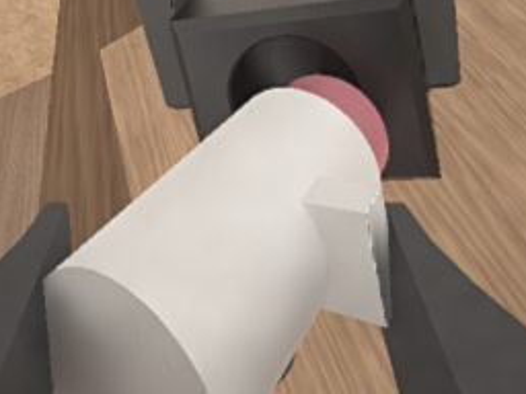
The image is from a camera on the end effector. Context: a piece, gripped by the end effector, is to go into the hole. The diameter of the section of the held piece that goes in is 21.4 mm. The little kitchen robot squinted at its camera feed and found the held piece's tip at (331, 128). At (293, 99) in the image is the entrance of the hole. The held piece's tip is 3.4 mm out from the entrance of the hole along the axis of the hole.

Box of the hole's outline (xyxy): [230, 38, 360, 157]
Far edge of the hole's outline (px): (282, 154)
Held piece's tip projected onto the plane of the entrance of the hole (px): (333, 118)
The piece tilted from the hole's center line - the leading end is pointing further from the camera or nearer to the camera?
Nearer
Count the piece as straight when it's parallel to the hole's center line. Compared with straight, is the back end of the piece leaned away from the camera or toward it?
Away from the camera
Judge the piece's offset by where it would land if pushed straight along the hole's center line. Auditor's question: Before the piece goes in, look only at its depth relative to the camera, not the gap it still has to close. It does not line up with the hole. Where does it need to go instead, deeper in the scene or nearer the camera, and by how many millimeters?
Nearer the camera, 1.7 mm
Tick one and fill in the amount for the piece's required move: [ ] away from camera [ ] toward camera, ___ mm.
Toward camera, 1.7 mm
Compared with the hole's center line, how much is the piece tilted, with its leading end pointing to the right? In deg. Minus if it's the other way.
18.2
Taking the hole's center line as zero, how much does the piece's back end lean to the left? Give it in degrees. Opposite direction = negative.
18.2
